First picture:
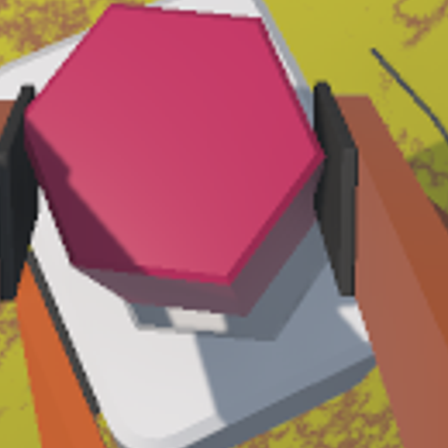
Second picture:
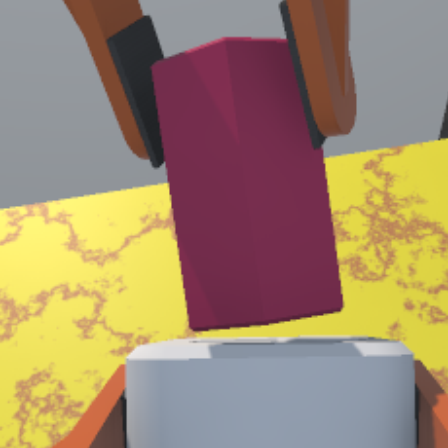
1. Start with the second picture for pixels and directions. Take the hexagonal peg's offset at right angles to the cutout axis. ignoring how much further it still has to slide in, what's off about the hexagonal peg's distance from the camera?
it's too far
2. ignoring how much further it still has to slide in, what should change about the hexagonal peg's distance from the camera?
make it closer
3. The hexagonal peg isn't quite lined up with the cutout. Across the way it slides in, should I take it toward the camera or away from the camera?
toward
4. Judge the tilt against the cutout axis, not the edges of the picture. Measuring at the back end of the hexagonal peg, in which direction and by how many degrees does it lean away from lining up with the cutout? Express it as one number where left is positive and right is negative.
+7°
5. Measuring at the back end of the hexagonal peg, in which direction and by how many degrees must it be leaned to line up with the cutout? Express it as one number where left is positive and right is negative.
-7°
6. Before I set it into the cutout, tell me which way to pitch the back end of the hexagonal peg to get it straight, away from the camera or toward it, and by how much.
Away from the camera by 4°
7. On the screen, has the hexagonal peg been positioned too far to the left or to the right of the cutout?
It has been positioned too far to the left.
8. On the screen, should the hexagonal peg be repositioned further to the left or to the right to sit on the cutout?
It should be repositioned further to the right.
